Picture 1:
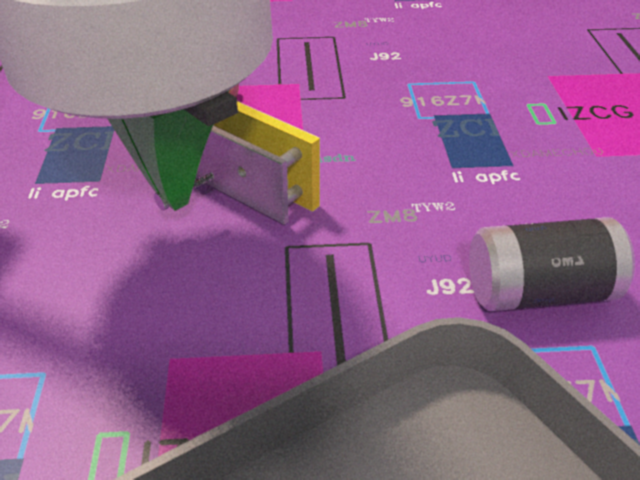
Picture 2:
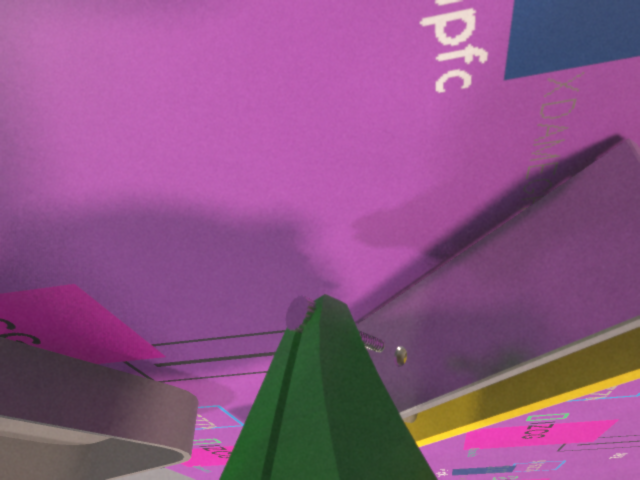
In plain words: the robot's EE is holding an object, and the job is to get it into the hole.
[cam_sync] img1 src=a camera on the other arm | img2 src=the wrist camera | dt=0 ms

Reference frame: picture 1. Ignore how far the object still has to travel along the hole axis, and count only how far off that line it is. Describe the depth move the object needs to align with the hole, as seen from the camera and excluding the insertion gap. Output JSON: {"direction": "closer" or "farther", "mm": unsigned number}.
{"direction": "closer", "mm": 2.9}
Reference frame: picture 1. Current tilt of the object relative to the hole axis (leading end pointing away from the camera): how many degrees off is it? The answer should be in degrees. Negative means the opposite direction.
-8
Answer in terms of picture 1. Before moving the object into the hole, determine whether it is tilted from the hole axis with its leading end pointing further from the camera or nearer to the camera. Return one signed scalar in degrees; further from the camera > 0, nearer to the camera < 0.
-8
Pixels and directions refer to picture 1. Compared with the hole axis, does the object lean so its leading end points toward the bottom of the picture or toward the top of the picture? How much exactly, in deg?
5° down
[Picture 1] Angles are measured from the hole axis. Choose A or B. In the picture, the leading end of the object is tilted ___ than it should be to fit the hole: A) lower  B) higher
A
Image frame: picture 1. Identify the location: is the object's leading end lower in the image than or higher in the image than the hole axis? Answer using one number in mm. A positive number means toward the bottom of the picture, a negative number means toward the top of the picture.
-5.0
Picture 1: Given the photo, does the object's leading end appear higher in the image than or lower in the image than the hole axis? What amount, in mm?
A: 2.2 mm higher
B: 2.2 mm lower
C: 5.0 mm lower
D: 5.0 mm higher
D
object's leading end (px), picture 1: (212, 175)
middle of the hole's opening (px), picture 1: (241, 171)
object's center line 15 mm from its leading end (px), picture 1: (178, 192)
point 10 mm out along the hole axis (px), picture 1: (223, 183)
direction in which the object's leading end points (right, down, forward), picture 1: [0.75, -0.46, 0.48]
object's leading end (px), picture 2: (380, 346)
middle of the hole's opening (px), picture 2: (400, 356)
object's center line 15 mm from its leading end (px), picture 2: (329, 325)
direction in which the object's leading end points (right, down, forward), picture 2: [0.76, 0.40, 0.51]
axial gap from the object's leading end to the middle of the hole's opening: 10.3 mm
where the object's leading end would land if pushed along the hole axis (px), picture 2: (416, 354)
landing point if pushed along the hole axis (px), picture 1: (230, 163)
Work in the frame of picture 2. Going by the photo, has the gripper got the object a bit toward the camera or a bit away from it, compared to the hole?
A bit toward the camera, 5.7 mm.
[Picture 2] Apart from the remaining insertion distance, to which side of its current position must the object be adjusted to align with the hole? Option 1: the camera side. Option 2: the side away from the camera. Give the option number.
2
